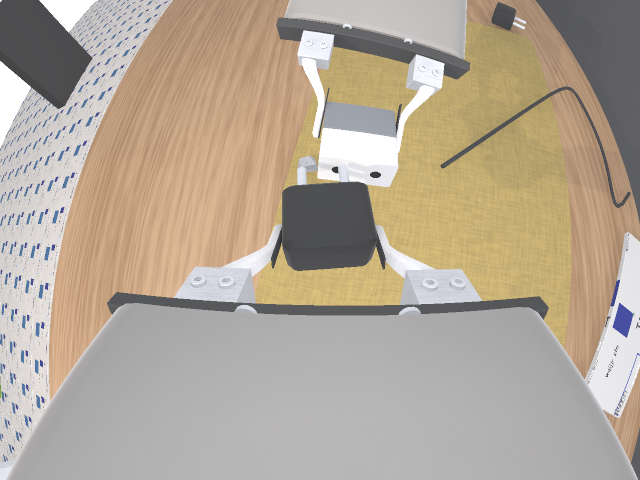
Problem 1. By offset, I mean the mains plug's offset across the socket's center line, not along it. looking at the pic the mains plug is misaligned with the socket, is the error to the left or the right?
to the left
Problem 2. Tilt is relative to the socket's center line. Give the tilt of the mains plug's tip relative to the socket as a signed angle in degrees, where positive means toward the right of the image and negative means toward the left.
-9°
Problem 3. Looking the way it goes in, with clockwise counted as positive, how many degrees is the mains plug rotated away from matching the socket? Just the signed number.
-4
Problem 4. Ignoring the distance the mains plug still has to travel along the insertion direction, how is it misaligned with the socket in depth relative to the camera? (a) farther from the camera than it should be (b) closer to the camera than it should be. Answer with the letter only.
b
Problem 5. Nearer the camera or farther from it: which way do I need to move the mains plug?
Farther from it.
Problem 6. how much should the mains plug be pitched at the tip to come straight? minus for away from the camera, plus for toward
+5°
